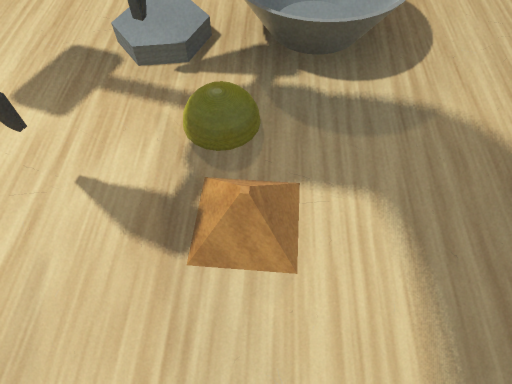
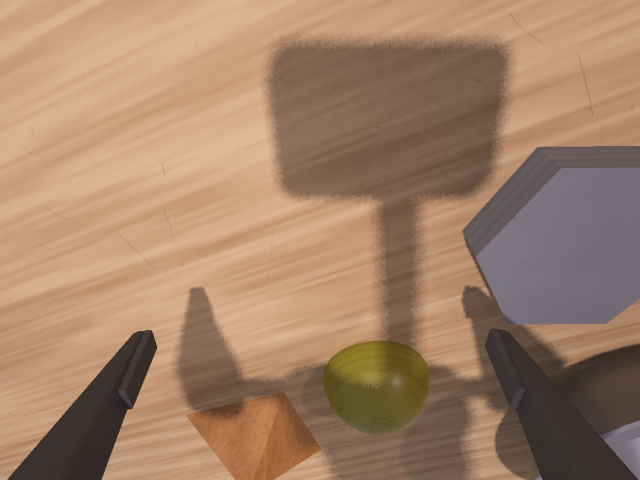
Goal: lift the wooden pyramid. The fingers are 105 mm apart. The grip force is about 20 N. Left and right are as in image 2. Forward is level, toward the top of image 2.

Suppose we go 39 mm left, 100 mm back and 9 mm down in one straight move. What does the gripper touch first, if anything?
Nothing
